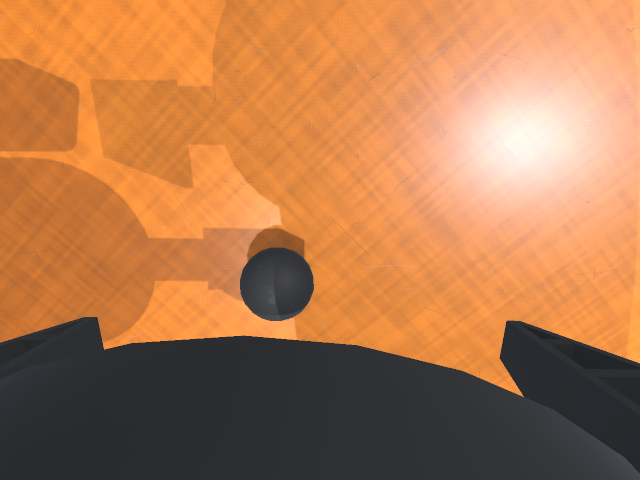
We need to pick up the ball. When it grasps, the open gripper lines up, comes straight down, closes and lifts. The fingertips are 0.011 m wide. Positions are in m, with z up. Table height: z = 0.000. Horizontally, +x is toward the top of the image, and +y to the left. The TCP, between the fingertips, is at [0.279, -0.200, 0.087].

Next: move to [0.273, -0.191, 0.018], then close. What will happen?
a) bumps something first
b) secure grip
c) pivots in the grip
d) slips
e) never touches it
b

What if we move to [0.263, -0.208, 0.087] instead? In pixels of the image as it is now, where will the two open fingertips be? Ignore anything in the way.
[139, 387] and [520, 390]

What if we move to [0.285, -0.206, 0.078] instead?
[134, 301] and [508, 304]

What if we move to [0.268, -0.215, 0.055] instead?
[200, 314] and [495, 317]

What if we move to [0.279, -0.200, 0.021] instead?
[189, 254] and [427, 256]
